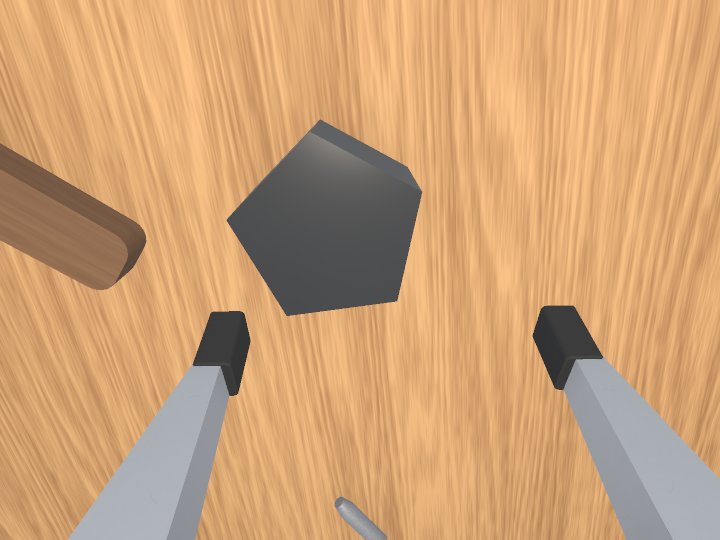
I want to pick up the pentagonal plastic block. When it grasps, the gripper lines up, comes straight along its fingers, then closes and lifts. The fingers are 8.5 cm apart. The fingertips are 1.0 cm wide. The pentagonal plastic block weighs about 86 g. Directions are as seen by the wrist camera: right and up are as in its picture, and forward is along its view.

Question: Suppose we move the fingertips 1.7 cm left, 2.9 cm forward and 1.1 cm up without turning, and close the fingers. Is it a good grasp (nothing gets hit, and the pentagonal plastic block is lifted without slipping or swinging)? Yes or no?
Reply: Yes

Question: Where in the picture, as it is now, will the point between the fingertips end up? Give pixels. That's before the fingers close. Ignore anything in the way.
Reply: [340, 284]

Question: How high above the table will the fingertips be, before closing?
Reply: 2.6 cm

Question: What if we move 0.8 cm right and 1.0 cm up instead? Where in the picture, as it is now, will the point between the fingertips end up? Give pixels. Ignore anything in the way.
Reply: [418, 291]

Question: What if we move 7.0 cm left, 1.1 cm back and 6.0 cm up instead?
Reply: [137, 109]

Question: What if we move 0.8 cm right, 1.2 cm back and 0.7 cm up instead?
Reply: [424, 302]

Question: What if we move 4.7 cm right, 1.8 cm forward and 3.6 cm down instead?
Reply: [530, 427]
